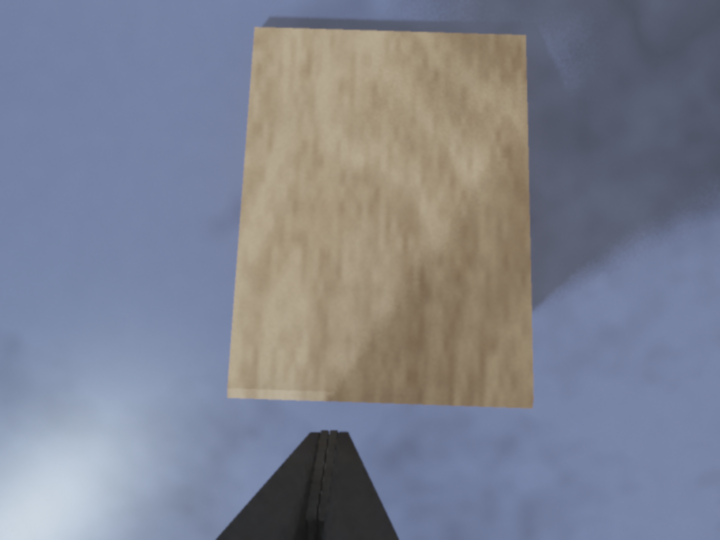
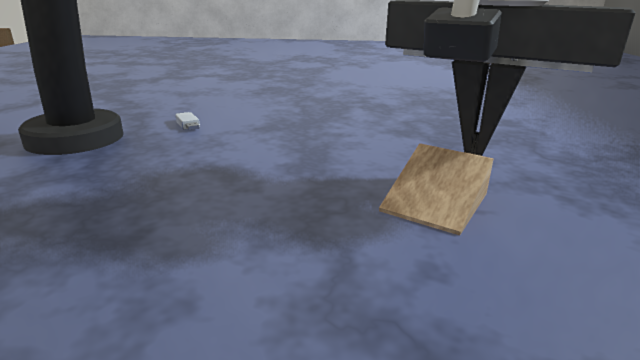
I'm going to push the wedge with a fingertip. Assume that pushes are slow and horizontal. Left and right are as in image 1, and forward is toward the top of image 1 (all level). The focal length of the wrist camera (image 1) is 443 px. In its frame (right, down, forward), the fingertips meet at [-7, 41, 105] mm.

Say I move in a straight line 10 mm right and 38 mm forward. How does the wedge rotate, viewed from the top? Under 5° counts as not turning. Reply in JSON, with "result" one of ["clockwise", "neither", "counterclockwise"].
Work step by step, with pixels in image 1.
The push goes from [329, 443] to [373, 287].
In image 1, it goes mostly up.
The center of mass is at [382, 249].
The push's line passes through the center of mass.
Pushing up, through the center of mass, slides it with almost no turn.
Answer: {"result": "neither"}
